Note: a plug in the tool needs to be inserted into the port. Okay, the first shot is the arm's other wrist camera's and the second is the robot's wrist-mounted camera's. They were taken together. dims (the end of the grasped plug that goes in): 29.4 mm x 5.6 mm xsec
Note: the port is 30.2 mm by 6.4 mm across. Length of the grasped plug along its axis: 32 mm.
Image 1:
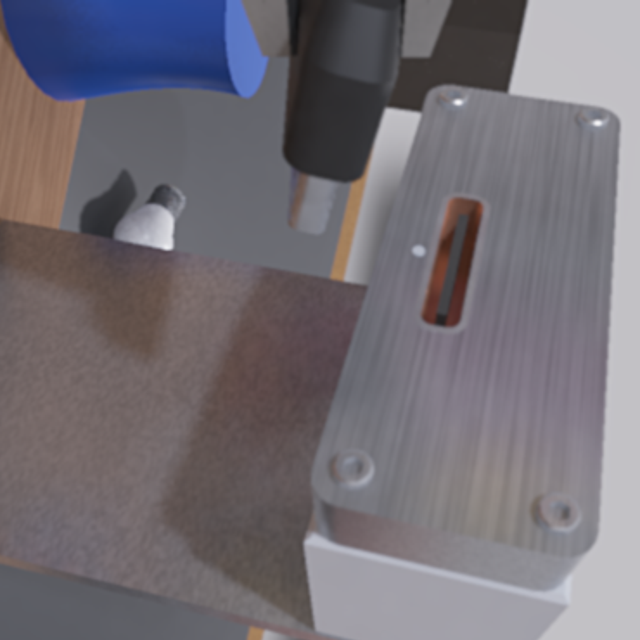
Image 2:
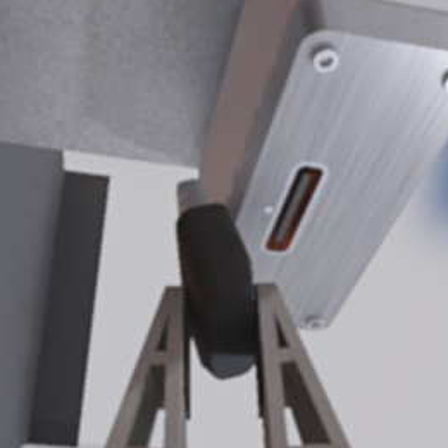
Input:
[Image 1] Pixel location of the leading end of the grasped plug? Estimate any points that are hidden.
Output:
(308, 171)
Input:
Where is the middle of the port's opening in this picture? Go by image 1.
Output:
(453, 258)
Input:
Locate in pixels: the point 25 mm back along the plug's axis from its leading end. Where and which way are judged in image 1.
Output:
(348, 10)
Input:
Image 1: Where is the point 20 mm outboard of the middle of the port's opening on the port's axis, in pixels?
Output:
(472, 155)
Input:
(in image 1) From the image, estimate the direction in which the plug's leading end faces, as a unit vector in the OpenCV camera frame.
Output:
[-0.25, 0.56, 0.79]
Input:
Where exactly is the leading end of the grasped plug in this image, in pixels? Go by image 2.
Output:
(191, 228)
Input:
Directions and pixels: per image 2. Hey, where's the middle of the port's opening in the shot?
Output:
(292, 211)
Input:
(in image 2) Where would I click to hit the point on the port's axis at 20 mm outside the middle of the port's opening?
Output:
(300, 277)
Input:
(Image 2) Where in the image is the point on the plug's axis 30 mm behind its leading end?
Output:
(230, 333)
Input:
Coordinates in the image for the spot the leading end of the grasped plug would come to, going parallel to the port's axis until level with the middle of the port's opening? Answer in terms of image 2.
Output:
(191, 192)
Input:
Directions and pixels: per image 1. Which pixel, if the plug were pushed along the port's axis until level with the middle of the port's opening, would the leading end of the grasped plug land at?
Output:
(311, 226)
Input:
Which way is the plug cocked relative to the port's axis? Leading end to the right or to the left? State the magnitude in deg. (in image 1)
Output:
left, 14.4°
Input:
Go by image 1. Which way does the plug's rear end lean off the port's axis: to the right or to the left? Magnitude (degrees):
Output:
right, 14.4°
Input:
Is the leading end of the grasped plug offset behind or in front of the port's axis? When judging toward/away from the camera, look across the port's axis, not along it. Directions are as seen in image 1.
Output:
behind
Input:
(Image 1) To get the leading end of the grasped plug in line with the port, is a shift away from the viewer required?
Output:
no
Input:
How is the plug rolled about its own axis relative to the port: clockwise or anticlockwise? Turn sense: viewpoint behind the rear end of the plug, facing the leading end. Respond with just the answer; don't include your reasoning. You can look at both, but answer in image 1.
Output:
anticlockwise
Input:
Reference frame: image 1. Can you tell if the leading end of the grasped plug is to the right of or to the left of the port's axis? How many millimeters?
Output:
left, 24 mm
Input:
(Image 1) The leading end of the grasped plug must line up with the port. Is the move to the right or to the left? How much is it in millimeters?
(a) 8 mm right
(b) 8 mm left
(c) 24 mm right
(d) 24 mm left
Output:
c
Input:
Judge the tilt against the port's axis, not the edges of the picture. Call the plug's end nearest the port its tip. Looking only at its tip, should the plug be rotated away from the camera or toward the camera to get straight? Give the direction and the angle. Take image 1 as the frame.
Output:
Away from the camera, 4.1°
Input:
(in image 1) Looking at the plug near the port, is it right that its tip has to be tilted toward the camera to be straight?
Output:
No
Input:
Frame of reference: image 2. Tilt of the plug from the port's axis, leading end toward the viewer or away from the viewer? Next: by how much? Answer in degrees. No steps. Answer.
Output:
away, 2.3°
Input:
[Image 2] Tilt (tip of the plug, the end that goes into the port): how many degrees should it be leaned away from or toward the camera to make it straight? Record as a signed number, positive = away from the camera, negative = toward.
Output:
-2.3°
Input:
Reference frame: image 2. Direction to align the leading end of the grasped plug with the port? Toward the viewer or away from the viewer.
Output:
away
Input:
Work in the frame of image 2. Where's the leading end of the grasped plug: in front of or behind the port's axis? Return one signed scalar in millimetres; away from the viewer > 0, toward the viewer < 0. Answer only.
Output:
-9
